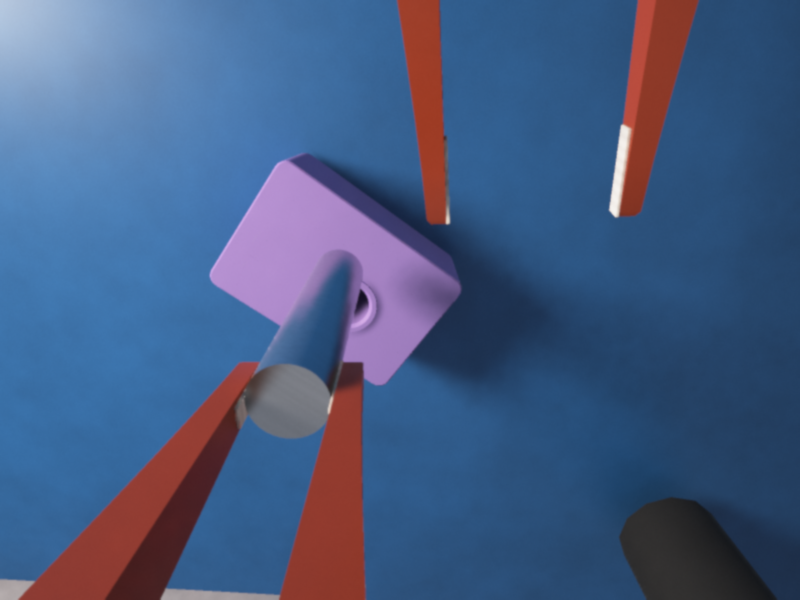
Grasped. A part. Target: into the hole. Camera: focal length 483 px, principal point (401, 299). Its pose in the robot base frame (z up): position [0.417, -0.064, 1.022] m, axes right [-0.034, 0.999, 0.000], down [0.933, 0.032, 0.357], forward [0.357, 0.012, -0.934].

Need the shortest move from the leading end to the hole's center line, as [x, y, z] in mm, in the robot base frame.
[25.5, 0.6, 0.0]
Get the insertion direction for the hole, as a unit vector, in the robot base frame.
[0.00, 0.00, -1.00]
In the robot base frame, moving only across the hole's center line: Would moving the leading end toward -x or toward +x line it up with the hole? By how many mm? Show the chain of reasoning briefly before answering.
Move to the right ≈ 8.3 mm, along [0.30, 0.95, 0.00]
Move away from the viewer ≈ 24.2 mm, along [0.95, -0.30, 0.00]
x: 8.3 × 0.3 + 24.2 × 0.95 = 25.5 mm
Final answer: +x, 25.5 mm
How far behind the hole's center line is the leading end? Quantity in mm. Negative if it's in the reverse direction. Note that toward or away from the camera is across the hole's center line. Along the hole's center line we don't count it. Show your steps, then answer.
Leading end at (339, 272), hole at (347, 305)
Gap along the axis ≈ 25.4 mm
Pushed straight in, it lands at (345, 256)
Its miss has a component of 46.0 px toward the viewer
Scale that way ≈ 1.9 px/mm
Offset = 46.0 / 1.9 = 24.2 mm
Final answer: -24.2
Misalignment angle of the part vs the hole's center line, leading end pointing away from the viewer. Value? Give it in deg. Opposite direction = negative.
0
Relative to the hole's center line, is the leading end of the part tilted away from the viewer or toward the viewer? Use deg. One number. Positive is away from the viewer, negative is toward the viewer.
0
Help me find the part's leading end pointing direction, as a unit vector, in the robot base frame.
[0.00, 0.00, -1.00]
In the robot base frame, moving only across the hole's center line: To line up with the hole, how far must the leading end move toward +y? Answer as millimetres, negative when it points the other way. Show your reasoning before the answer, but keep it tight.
Move to the right ≈ 8.3 mm, along [0.30, 0.95, 0.00]
Move away from the viewer ≈ 24.2 mm, along [0.95, -0.30, 0.00]
y: 8.3 × 0.95 + 24.2 × -0.3 = 0.6 mm
Final answer: 0.6
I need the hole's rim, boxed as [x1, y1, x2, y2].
[325, 285, 368, 325]
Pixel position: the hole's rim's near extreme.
(353, 286)
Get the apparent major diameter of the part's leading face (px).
48 px
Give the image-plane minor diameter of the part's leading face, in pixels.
45 px
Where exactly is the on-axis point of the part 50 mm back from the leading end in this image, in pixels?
(321, 317)
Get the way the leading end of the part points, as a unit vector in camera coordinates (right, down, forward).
[0.00, -0.36, 0.93]
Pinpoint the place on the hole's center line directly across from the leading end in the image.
(341, 326)
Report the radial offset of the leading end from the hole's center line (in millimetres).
25.5 mm
